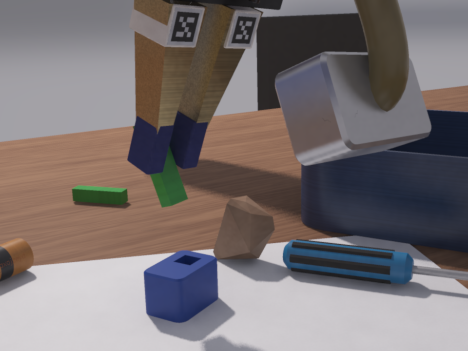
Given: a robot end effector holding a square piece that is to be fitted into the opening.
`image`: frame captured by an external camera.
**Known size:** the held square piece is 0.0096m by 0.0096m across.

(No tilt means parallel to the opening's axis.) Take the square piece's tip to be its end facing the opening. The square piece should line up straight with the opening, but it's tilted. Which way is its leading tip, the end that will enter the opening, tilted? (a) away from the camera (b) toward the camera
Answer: b
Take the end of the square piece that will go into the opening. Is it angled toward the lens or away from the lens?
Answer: Toward the lens
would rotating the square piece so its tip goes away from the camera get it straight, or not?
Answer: yes
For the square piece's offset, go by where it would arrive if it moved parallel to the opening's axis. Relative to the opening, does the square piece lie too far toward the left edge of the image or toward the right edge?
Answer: It lies too far toward the left edge.
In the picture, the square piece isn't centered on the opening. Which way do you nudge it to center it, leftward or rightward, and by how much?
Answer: Rightward, 5 mm
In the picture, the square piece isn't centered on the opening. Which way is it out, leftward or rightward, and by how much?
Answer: Leftward, 5 mm
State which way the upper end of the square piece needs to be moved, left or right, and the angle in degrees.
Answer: Right, 16.7 degrees
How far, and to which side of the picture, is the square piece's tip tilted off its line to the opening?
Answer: 16.7° to the right
